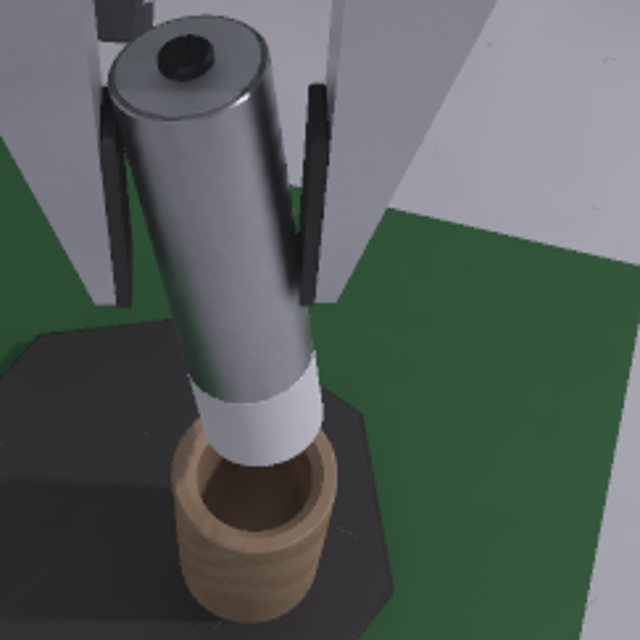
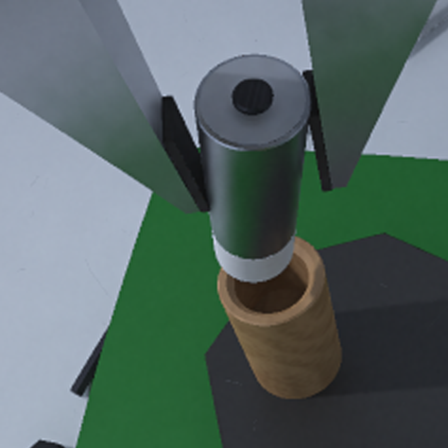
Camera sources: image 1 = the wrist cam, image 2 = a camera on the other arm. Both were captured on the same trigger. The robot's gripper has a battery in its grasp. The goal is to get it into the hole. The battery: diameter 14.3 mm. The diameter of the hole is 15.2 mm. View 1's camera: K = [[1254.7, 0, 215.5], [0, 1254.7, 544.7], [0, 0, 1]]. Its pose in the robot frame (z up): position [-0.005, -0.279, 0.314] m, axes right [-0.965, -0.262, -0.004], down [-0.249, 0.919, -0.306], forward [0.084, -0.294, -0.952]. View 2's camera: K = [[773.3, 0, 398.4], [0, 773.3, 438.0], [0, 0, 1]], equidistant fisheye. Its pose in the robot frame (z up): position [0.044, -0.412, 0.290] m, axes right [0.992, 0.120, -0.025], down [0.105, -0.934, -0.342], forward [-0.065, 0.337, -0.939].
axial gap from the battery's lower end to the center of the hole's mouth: 1.35 cm
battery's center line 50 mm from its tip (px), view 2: (252, 99)
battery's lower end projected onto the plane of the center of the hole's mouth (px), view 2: (267, 284)
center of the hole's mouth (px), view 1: (254, 472)
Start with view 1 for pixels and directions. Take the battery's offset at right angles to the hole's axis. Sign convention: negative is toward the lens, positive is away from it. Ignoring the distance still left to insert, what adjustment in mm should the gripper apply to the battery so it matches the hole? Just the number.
-1.7
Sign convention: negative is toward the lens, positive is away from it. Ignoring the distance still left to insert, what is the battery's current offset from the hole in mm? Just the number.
1.7
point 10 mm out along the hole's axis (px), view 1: (256, 443)
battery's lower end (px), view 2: (254, 245)
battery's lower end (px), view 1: (263, 419)
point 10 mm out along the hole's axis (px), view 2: (261, 248)
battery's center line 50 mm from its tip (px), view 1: (187, 64)
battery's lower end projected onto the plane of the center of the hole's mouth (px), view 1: (260, 461)
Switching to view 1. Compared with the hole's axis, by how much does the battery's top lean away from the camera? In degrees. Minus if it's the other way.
14
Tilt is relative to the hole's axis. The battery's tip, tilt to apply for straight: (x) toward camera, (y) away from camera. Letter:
y
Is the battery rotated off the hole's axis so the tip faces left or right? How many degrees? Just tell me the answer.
right, 10 deg
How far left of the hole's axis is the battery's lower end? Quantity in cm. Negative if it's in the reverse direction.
-0.06
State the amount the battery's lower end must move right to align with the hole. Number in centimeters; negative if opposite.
-0.06
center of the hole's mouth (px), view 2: (270, 276)
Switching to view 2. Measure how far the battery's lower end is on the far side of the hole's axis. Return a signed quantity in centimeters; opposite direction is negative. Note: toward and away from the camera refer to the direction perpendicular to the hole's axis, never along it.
-0.14
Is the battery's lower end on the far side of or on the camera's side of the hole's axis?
camera's side
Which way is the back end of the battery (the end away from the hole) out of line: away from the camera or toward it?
Toward it
